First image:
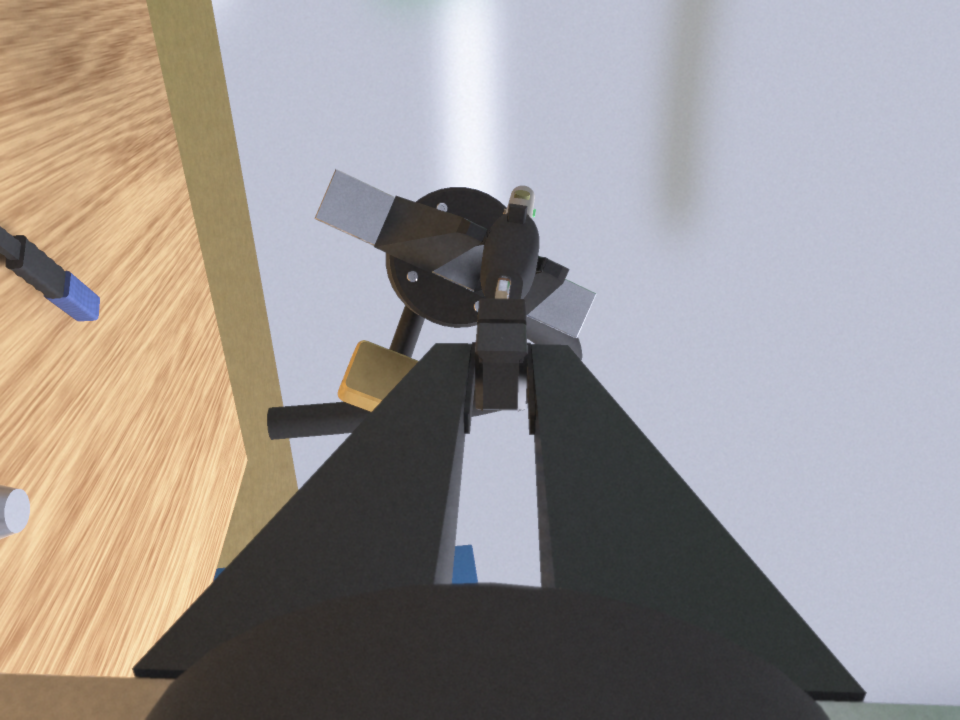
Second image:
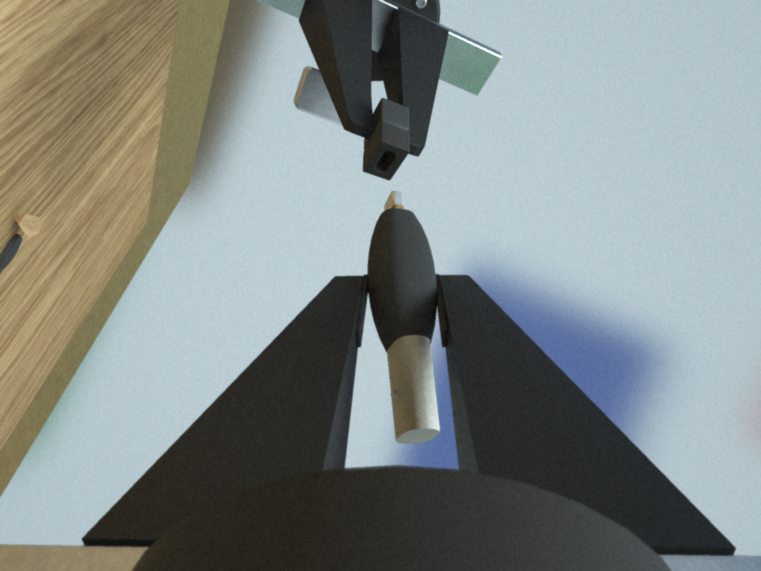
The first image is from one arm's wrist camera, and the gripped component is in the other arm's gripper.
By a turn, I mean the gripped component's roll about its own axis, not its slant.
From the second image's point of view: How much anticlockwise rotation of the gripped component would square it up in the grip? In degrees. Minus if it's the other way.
21
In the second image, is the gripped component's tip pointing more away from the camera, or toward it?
away
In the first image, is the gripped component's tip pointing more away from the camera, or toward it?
toward
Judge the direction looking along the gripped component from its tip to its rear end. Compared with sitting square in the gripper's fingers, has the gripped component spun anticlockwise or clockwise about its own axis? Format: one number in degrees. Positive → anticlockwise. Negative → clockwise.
21
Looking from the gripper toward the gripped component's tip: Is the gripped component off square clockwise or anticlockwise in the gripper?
clockwise
